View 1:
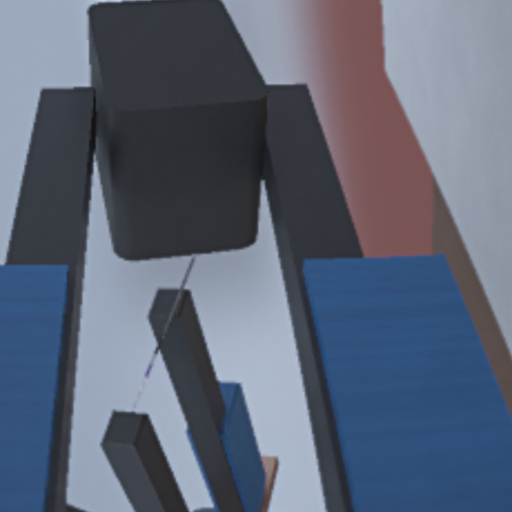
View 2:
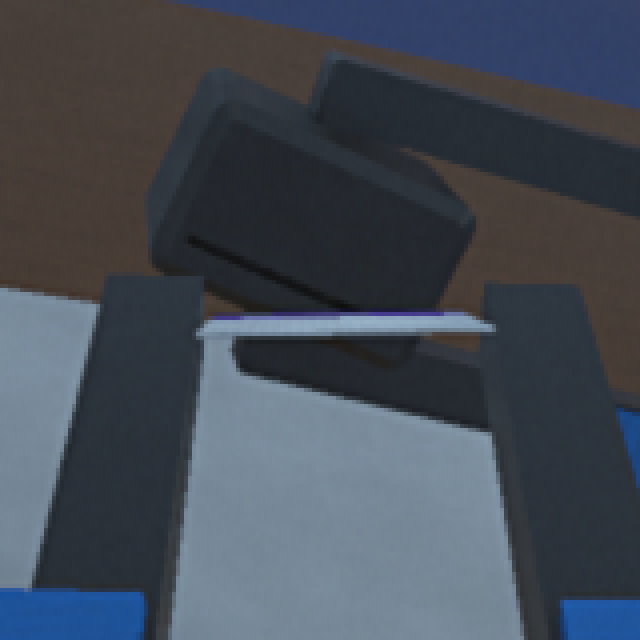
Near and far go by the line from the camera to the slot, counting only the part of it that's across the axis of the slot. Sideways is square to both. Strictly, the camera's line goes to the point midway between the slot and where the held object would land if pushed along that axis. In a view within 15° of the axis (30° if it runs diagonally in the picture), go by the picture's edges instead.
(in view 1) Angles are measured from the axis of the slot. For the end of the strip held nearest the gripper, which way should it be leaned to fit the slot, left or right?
right
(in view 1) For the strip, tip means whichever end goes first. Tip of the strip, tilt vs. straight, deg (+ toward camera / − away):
10°
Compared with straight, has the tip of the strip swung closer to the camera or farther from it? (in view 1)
closer
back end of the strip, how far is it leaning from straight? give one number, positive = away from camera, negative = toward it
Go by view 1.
+10°
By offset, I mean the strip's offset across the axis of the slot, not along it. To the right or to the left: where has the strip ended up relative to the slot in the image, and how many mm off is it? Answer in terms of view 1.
To the left, 5.1 mm
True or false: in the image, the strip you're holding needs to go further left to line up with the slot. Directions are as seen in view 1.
False
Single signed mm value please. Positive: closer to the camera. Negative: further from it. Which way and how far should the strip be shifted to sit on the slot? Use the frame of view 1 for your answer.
-2.1
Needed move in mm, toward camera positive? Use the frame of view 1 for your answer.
-2.1 mm
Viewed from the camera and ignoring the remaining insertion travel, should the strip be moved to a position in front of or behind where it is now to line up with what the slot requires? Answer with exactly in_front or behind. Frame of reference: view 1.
behind
